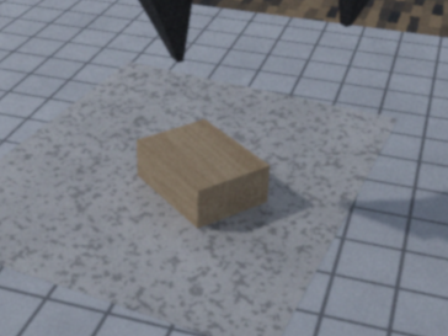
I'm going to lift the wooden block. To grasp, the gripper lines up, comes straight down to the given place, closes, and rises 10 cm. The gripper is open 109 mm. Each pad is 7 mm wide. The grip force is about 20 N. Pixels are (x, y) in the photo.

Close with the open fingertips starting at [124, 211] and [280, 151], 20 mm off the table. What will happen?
It's held firmly, and lifts cleanly.
